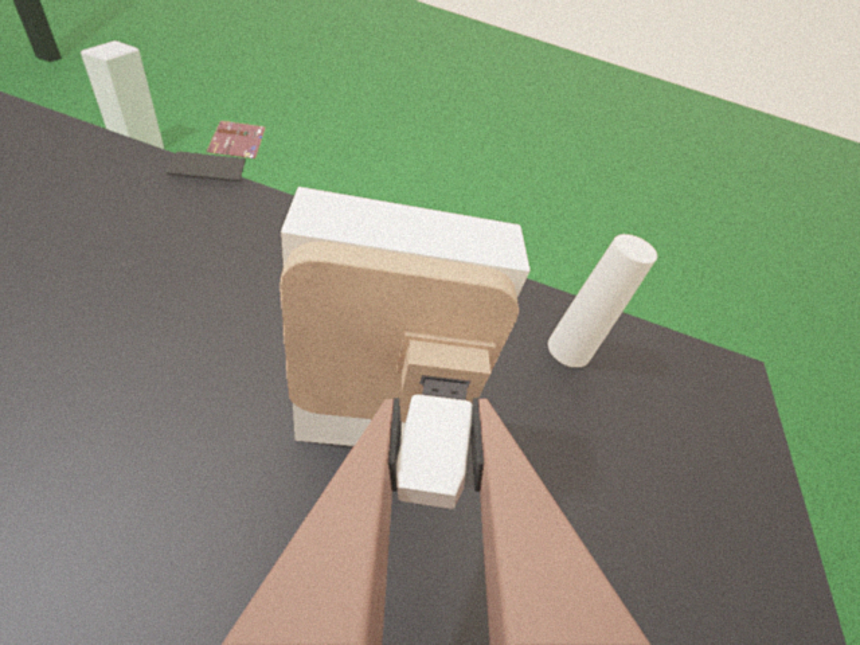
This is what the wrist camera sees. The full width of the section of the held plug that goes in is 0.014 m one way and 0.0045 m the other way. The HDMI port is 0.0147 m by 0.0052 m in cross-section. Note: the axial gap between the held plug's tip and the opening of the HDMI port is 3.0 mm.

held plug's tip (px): [446, 385]
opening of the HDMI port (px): [444, 384]
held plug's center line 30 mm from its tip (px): [431, 467]
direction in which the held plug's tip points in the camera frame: [0.15, -0.68, 0.72]
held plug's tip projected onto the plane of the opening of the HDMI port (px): [446, 378]
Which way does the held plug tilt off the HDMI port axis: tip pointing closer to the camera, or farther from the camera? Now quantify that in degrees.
farther, 4°
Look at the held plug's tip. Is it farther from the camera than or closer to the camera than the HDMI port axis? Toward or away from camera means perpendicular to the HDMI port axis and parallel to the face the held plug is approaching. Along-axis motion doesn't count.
closer
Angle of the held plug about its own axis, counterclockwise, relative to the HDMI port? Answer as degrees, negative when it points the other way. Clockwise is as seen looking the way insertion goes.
11
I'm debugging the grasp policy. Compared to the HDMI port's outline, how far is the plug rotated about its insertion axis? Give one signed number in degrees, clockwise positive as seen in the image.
-11°
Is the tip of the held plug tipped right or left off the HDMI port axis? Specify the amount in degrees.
right, 9°
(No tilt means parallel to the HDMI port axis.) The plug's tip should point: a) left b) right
a
